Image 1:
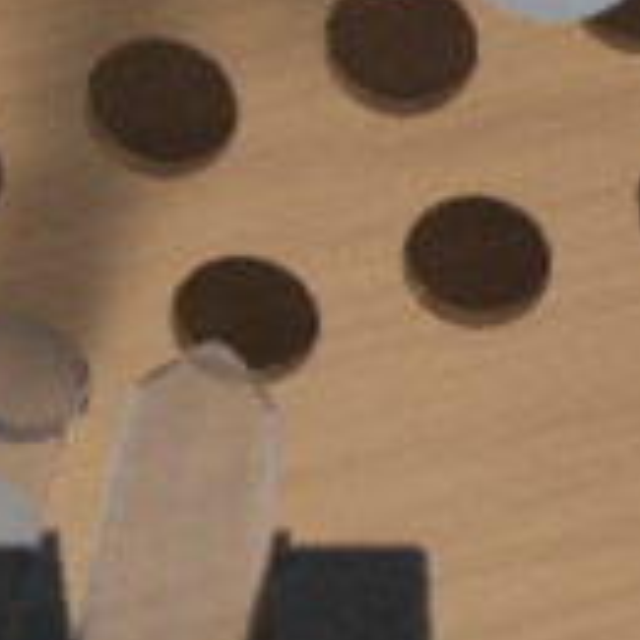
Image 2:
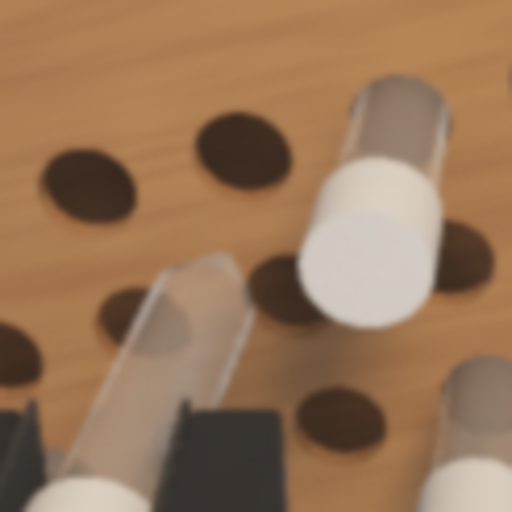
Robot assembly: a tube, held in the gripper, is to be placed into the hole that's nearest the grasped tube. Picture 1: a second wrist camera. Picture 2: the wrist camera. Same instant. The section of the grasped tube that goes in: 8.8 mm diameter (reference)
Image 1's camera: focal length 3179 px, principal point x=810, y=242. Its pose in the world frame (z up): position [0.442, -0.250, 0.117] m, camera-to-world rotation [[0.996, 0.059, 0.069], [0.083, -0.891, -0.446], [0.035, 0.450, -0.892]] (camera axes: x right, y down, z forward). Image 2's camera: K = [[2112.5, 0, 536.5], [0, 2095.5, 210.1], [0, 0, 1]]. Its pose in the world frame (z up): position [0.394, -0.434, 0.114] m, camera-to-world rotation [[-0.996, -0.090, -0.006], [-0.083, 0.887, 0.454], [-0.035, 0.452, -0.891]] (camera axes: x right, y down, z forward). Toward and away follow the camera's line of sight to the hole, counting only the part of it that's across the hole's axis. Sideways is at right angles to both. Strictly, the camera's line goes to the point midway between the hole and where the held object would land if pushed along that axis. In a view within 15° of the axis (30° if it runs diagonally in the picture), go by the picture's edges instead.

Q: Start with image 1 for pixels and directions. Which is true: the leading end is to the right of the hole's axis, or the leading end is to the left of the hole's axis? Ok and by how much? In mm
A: left, 1.3 mm
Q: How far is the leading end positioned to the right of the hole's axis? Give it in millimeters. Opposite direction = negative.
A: -1.3
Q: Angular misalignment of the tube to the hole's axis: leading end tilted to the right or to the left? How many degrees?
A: left, 3 degrees
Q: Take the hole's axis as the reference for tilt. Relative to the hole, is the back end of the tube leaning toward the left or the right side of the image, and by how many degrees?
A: Toward the right side, 3 degrees
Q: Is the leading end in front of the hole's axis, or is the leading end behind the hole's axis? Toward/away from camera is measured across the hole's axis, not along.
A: in front
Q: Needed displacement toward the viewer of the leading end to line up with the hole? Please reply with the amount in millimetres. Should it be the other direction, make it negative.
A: -4.2
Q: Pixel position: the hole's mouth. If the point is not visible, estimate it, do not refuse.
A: x=244, y=321
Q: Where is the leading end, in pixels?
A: x=213, y=357
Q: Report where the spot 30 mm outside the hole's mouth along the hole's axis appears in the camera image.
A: x=177, y=580
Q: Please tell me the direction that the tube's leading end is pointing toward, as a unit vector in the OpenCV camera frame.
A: [-0.08, -0.45, 0.89]
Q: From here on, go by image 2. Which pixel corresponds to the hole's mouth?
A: x=242, y=157
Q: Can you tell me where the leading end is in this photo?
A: x=221, y=263
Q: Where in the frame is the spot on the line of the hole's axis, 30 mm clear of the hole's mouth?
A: x=182, y=317
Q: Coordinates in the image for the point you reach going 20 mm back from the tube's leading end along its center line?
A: x=167, y=381
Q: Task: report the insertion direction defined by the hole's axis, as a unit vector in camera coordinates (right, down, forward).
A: [0.04, -0.45, 0.89]
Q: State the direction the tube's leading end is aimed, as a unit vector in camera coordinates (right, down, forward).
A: [0.08, -0.45, 0.89]
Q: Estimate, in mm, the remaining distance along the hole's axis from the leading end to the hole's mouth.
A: 12.7 mm
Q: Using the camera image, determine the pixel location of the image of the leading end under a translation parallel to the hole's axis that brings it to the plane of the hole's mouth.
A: x=244, y=199
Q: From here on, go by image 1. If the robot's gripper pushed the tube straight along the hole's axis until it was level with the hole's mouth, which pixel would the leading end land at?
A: x=240, y=260
